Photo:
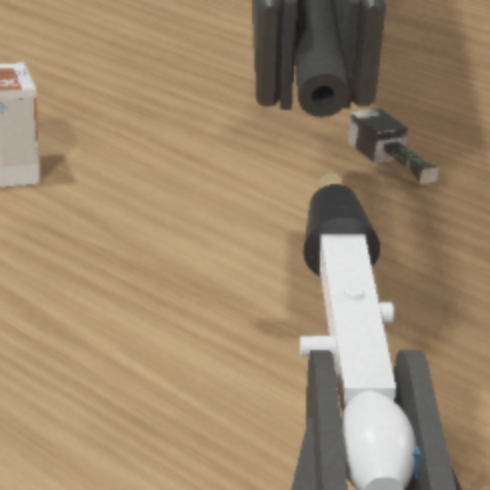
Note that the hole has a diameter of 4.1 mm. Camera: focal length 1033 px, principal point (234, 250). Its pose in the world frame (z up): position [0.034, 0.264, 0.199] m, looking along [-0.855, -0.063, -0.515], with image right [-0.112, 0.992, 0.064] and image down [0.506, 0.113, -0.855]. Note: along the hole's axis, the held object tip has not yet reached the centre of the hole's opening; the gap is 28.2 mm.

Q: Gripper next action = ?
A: Tilt the held object's rear end 7 degrees further from the camera, pivoting on its leading end. Shift the held object 0.7 mm to the right and 3.1 mm further from the camera. Then guide it straight in.
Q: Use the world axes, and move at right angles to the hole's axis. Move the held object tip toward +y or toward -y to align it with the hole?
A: +y
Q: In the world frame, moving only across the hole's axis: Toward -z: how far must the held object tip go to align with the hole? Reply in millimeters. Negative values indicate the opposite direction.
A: 2.8
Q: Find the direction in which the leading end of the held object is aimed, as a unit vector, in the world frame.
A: [-0.99, -0.12, 0.04]
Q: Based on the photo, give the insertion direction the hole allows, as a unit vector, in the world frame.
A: [-0.98, -0.13, 0.18]
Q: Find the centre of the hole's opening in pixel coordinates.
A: (323, 96)
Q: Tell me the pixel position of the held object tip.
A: (330, 183)
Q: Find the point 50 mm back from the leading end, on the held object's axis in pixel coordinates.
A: (370, 414)
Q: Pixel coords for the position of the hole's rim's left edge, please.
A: (311, 97)
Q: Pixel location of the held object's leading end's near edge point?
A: (328, 172)
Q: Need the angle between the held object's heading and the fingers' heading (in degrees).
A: 14 degrees
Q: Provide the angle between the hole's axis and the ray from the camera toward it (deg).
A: 33 degrees
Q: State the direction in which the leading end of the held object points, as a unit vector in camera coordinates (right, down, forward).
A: [-0.01, -0.55, 0.83]
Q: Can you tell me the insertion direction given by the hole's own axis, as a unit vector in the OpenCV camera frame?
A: [-0.01, -0.66, 0.75]
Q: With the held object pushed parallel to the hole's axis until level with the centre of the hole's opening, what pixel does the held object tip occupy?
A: (317, 81)
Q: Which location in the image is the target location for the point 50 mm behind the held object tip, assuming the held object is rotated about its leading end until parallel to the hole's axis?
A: (364, 456)
